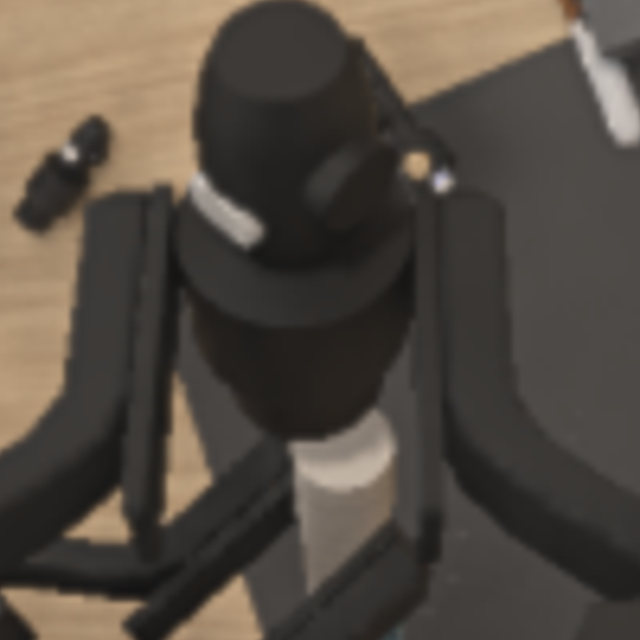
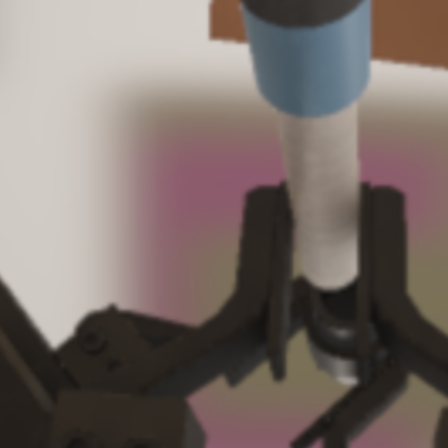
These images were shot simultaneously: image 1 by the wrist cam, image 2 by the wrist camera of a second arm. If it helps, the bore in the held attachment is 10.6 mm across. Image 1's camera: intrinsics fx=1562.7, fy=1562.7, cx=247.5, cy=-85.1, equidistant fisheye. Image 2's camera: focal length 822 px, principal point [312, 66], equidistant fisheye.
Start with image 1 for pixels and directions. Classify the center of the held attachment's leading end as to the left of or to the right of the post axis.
left
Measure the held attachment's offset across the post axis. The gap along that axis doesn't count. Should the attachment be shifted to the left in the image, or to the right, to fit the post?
It should be shifted to the right.
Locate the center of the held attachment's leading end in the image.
[306, 375]
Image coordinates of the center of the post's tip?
[342, 443]
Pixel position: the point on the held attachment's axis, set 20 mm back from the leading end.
[296, 258]
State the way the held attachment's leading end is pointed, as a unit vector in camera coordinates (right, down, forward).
[0.07, 0.70, 0.71]
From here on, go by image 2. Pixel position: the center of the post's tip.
[330, 261]
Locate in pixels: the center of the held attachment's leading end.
[349, 294]
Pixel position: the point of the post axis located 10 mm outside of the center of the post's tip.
[332, 283]
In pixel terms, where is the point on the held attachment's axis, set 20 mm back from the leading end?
[351, 329]
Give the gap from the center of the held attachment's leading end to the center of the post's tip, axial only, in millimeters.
12
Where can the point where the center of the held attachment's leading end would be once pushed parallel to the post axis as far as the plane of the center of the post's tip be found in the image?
[348, 268]
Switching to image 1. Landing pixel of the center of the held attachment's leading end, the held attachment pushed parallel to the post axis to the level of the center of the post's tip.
[311, 432]
